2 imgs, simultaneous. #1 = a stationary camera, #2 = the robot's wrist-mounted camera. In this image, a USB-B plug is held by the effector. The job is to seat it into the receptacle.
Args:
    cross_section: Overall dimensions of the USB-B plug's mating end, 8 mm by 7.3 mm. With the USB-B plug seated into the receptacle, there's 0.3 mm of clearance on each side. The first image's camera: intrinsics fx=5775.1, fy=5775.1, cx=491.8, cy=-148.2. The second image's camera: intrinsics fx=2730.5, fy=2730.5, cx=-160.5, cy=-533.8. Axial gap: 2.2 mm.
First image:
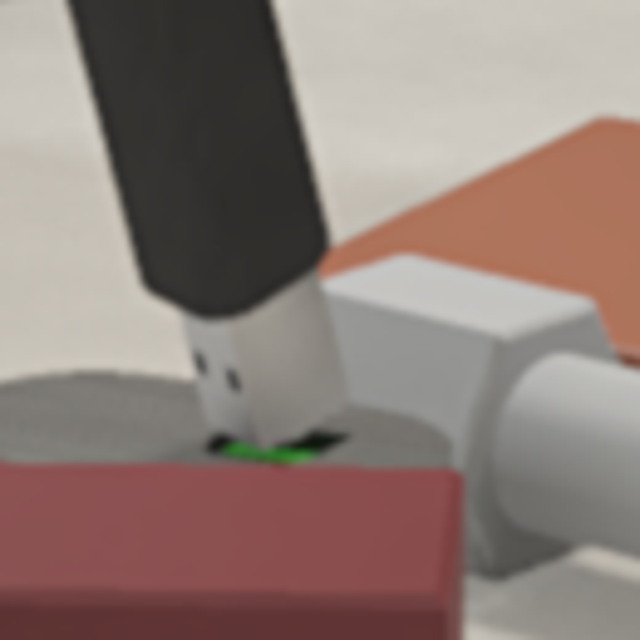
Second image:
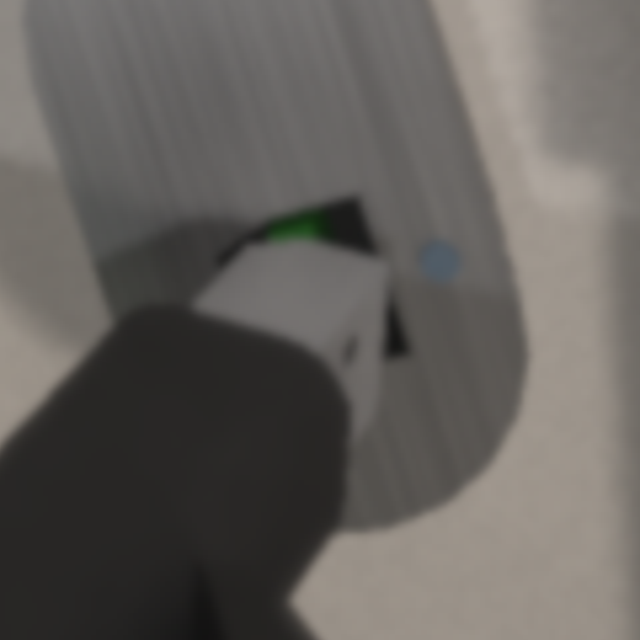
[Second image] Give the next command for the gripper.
Swing the USB-B plug's back end 20.3° right and 3.2° closer to the camera, pivoting on its tip. Turn it 22.9° counterclockwise, as seen from its back end. Then slide it straight in.
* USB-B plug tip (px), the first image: [274, 412]
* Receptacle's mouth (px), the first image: [270, 442]
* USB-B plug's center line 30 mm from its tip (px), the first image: [180, 42]
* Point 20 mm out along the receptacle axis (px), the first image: [269, 158]
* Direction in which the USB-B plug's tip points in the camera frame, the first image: [0.19, 0.85, 0.49]
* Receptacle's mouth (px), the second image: [309, 294]
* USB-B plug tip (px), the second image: [313, 315]
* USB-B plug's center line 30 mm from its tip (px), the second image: [68, 620]
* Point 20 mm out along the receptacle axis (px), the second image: [318, 466]
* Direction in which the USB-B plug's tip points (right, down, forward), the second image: [0.48, -0.14, 0.87]
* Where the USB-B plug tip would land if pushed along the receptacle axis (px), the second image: [312, 298]
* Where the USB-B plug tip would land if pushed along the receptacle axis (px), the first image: [274, 443]
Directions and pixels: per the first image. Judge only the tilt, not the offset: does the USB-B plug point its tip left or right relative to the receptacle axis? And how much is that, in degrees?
Right, 11.5°
